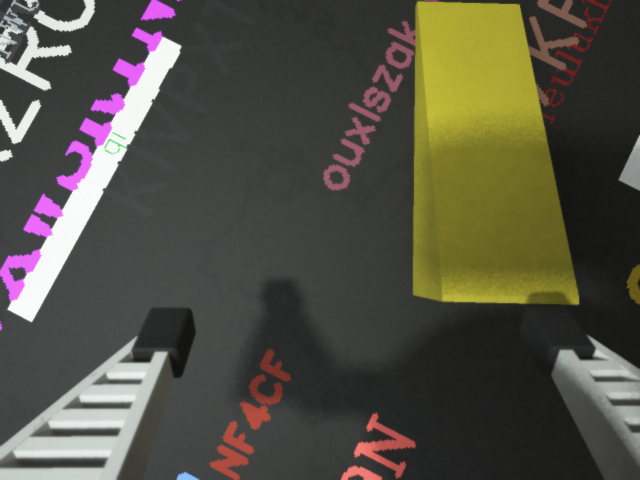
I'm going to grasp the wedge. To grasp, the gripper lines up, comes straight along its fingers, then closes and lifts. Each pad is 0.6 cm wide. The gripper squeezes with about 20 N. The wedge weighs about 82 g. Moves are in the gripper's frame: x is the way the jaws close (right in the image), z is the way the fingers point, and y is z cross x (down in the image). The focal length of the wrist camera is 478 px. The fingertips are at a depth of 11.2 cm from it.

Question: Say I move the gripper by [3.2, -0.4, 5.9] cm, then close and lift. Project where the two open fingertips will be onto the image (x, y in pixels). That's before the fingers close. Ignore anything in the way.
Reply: [325, 196] and [552, 195]

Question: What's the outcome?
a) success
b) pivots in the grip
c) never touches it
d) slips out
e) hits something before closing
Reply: a

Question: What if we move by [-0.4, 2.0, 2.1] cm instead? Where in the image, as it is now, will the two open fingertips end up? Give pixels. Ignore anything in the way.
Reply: [204, 327] and [466, 325]

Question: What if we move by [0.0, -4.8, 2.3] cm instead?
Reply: [188, 89] and [530, 89]

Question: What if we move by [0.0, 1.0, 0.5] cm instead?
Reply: [203, 338] and [506, 337]

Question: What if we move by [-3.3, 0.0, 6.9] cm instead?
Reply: [144, 193] and [358, 193]

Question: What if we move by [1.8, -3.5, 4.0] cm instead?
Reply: [278, 122] and [562, 122]
